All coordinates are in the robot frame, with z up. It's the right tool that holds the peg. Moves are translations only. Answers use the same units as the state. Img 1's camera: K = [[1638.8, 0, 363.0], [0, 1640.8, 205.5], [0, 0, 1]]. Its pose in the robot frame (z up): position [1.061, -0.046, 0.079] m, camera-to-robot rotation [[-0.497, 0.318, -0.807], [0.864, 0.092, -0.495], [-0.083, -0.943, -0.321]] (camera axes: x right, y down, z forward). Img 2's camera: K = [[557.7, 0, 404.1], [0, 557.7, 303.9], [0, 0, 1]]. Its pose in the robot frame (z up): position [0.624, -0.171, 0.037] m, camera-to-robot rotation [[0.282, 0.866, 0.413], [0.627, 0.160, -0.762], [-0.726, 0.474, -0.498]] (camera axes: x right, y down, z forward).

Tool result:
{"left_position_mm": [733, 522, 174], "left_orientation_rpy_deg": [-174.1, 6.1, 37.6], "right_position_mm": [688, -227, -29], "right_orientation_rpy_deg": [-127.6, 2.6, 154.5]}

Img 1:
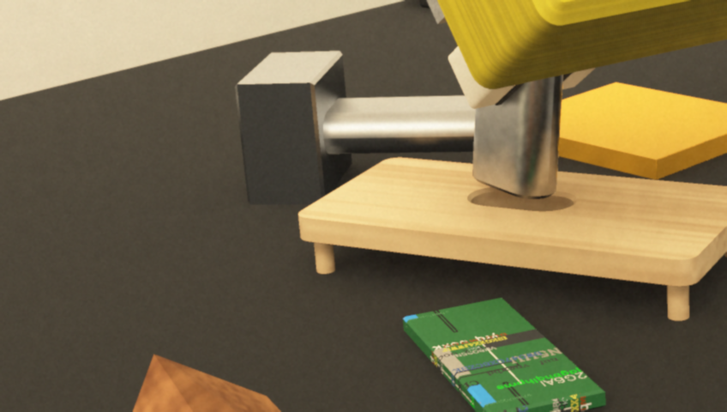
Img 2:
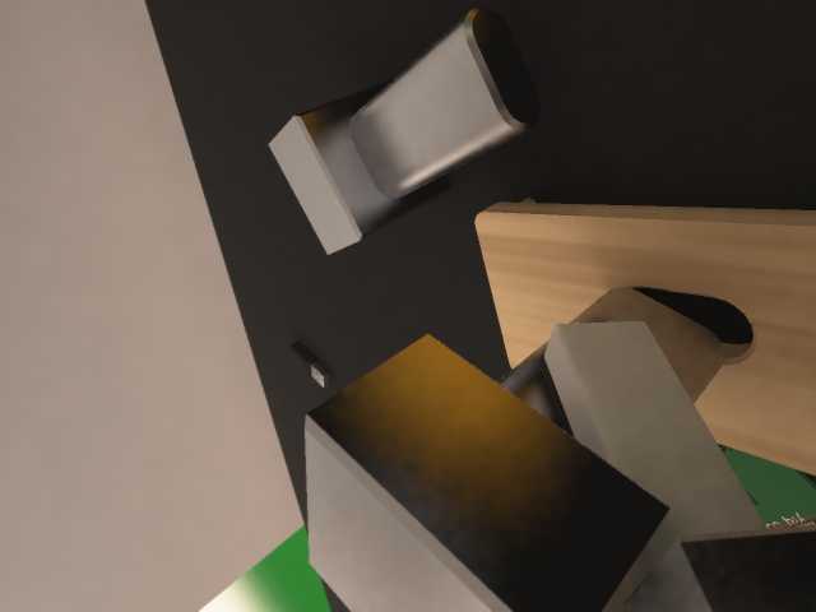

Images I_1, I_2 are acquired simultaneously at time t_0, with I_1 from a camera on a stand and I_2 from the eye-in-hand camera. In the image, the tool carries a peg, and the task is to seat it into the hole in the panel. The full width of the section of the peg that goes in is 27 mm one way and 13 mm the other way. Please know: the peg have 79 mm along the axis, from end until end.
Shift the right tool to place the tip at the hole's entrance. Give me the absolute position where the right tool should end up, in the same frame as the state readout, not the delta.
[688, -225, -32]
